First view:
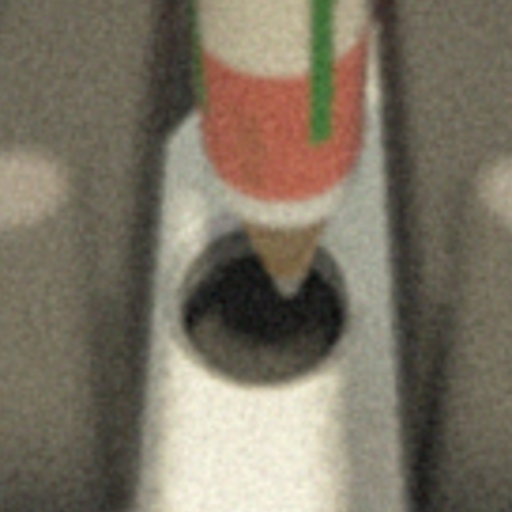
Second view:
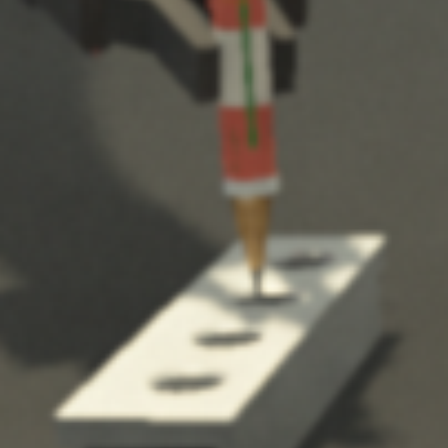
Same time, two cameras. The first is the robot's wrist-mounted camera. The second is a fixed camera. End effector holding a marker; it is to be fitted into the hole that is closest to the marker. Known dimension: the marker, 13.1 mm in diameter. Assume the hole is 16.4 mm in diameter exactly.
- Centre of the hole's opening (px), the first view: [263, 295]
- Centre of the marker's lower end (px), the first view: [288, 289]
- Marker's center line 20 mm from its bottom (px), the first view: [285, 193]
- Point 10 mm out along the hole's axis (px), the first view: [264, 247]
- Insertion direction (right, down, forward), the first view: [-0.02, 0.59, 0.81]
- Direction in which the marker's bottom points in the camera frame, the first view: [0.00, 0.57, 0.82]
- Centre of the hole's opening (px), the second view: [266, 295]
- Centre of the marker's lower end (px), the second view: [258, 293]
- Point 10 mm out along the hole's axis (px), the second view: [263, 259]
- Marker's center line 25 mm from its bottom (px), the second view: [251, 199]
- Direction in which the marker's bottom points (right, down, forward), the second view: [0.00, 0.96, 0.26]
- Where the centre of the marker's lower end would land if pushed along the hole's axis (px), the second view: [258, 297]
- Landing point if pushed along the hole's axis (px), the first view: [287, 294]

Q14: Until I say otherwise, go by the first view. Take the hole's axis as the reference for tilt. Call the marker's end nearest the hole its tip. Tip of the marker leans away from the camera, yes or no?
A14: Yes

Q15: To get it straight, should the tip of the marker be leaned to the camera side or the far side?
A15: Lean it 2° to the camera side.

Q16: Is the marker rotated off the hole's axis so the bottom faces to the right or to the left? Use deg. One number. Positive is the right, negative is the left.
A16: 1

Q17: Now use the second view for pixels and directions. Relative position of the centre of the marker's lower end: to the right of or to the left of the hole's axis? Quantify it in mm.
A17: Left, 2.1 mm

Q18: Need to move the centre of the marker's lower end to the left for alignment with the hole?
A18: No
